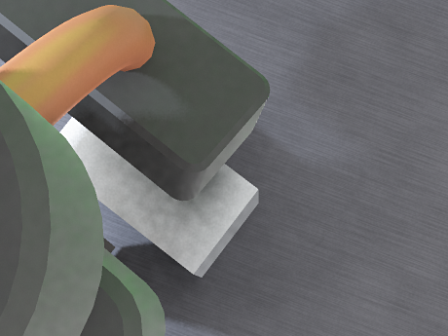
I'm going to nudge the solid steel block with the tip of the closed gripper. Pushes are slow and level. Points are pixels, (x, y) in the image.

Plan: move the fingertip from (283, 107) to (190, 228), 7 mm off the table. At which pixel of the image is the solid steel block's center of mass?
(156, 180)

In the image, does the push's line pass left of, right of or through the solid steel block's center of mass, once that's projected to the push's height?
Right of it

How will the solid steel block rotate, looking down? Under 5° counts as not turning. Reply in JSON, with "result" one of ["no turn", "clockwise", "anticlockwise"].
{"result": "clockwise"}
